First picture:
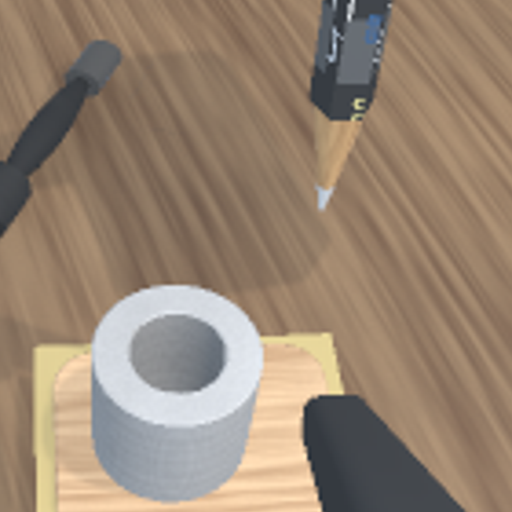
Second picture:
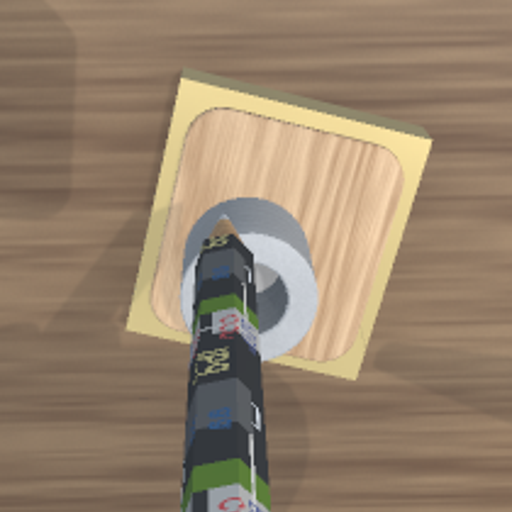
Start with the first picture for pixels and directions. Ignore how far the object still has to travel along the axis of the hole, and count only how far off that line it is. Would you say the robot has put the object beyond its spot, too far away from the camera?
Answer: Yes

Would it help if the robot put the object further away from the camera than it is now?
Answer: No

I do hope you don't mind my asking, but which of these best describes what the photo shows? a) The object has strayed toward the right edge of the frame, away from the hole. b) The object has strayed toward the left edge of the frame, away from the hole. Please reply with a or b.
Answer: a

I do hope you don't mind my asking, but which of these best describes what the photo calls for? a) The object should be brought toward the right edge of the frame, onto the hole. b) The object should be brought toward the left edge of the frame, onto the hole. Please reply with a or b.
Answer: b
